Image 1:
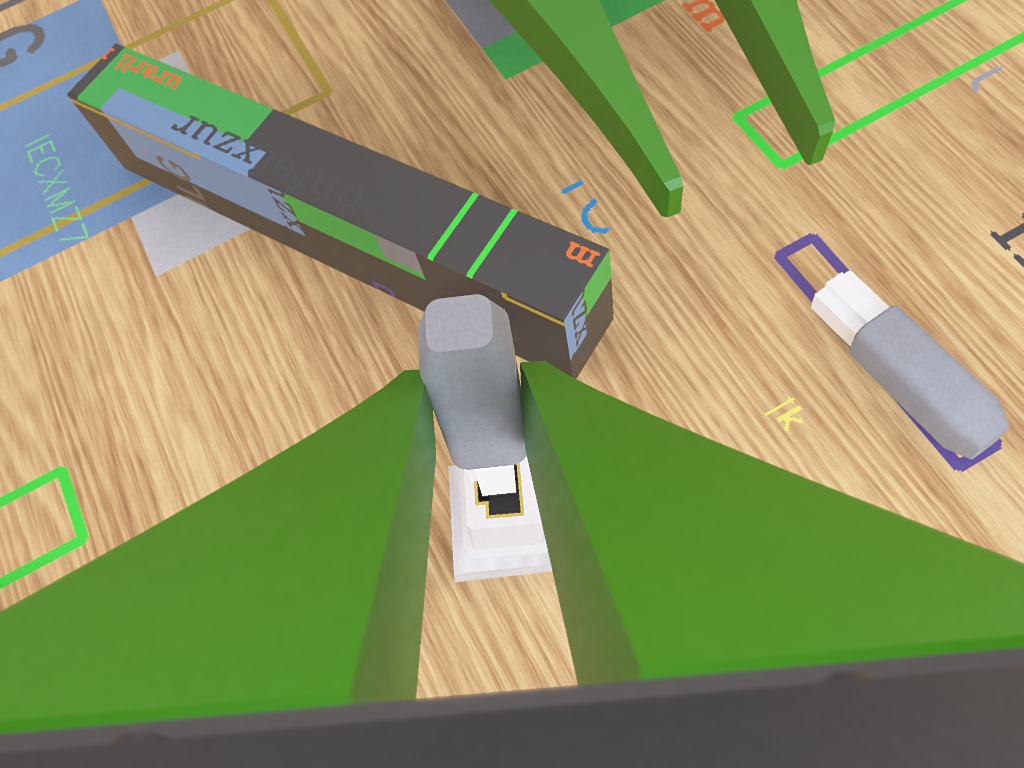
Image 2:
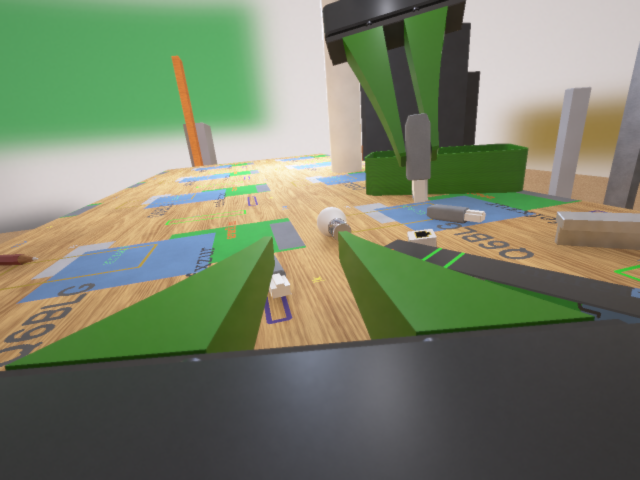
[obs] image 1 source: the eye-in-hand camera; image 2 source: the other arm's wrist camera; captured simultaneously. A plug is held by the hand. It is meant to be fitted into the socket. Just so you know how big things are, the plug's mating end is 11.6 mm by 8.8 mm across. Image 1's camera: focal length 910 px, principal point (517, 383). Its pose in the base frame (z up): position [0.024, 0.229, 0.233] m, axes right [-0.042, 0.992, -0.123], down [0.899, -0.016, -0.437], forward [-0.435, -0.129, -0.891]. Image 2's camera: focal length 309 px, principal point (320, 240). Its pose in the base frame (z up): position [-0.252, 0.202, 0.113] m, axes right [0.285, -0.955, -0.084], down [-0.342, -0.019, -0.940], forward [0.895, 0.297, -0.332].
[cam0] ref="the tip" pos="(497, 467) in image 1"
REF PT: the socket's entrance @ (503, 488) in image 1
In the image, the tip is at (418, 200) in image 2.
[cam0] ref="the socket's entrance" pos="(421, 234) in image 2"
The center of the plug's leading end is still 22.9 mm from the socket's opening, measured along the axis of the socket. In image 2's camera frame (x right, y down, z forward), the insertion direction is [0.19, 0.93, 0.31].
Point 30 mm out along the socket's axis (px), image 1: (497, 435)
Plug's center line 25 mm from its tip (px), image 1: (482, 410)
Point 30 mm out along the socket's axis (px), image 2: (417, 191)
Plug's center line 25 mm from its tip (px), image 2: (418, 162)
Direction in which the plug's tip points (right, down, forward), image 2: [0.13, 0.92, 0.36]
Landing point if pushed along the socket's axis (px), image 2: (421, 232)
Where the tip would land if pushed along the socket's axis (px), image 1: (501, 505)
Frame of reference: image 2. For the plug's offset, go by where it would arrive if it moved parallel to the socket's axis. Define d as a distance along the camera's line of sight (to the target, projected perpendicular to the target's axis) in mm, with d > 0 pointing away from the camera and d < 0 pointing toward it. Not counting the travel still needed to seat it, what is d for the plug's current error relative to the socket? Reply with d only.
4
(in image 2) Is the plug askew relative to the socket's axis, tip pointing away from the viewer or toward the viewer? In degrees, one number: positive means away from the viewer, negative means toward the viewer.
2.1
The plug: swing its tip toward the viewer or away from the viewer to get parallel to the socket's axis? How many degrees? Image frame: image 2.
2.1 degrees toward
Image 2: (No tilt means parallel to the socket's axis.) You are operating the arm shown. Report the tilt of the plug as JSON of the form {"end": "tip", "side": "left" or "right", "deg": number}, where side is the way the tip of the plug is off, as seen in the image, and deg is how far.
{"end": "tip", "side": "left", "deg": 3.9}
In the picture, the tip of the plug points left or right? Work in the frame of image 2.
left
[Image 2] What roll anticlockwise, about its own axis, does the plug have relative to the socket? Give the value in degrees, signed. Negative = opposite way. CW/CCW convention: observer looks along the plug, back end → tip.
0.0
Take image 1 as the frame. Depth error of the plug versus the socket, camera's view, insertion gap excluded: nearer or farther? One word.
nearer
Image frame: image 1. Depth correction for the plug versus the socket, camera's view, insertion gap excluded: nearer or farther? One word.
farther
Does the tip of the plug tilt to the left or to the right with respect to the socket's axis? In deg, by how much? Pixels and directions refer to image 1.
3.6 degrees right
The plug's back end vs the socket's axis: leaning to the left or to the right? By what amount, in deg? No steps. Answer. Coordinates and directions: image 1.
3.6 degrees left
